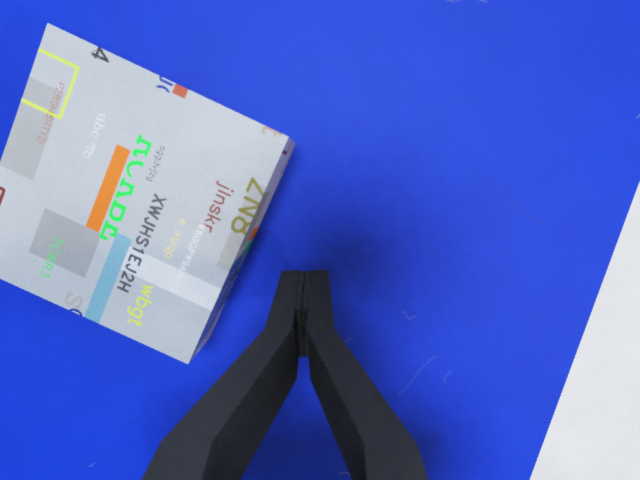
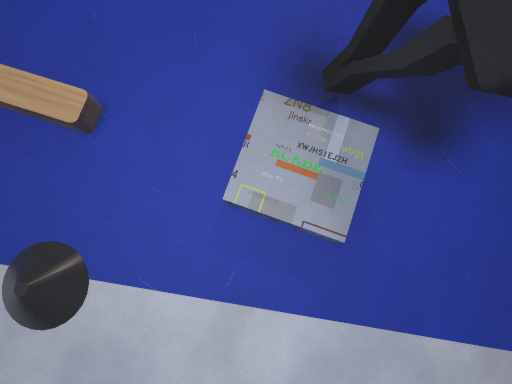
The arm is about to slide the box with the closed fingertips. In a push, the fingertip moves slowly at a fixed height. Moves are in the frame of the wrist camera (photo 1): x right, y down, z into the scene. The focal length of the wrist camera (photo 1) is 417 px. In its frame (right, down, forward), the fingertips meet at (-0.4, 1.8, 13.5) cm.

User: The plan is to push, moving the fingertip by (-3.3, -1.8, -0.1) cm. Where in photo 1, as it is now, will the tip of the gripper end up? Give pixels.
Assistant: (202, 238)

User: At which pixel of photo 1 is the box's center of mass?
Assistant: (138, 200)

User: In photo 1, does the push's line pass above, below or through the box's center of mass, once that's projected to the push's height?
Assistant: Through it

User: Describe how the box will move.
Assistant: It slides along with almost no turn.

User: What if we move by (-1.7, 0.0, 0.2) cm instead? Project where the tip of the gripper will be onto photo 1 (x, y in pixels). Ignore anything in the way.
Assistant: (255, 295)

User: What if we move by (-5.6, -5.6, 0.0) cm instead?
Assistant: (134, 123)
